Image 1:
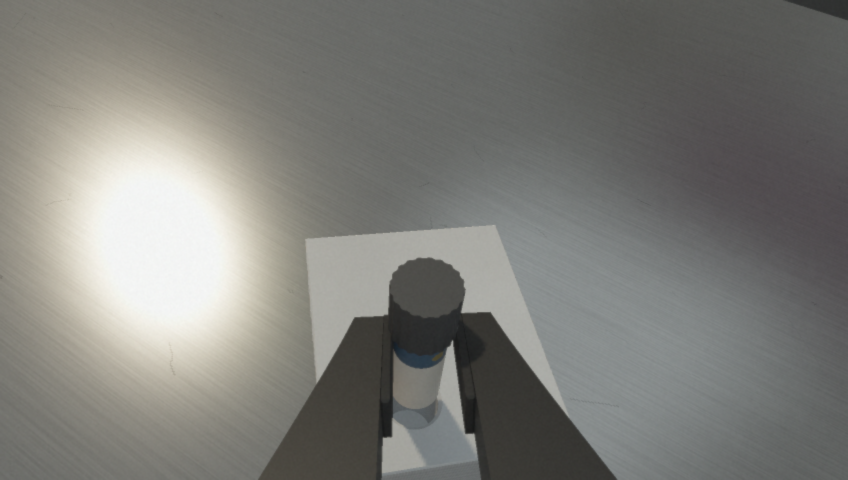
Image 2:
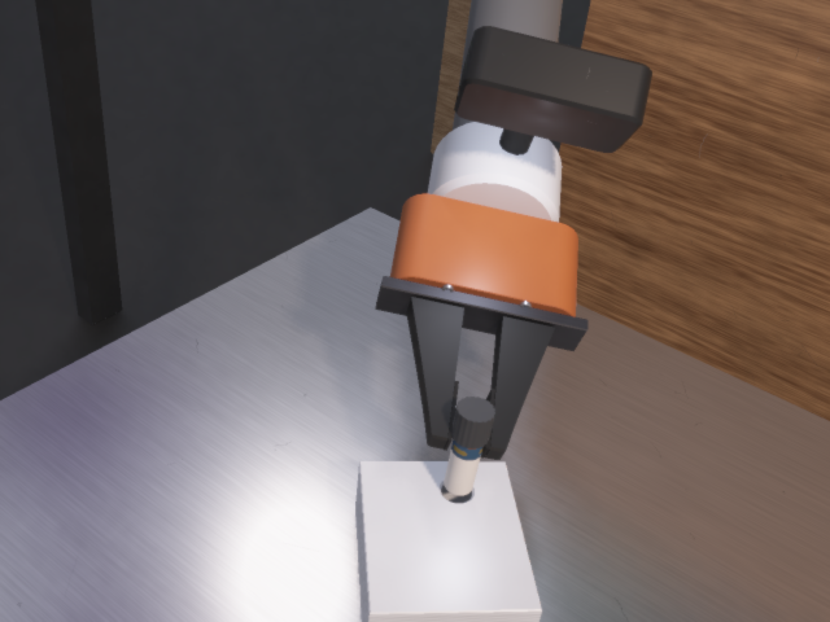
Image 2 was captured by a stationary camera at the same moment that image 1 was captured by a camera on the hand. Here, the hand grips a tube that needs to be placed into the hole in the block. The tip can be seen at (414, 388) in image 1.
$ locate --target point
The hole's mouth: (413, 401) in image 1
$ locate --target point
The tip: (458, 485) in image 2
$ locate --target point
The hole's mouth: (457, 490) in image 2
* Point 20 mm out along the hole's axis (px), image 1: (421, 360)
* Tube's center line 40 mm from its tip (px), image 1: (426, 291)
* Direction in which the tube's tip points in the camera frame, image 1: [-0.07, 0.67, 0.74]
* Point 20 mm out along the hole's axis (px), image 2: (463, 454)
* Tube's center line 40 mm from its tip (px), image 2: (475, 412)
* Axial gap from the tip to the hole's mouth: 4.0 mm
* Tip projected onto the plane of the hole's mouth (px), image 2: (456, 492)
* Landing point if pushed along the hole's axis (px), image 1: (413, 395)

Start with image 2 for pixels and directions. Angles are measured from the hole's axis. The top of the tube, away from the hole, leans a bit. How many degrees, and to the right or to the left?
2° to the right

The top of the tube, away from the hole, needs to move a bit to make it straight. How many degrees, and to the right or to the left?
2° to the left

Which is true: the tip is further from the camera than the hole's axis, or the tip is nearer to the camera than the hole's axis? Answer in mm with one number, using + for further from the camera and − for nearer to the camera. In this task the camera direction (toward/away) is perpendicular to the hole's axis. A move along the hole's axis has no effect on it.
-1.5

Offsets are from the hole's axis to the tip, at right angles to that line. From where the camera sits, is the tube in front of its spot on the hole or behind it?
in front
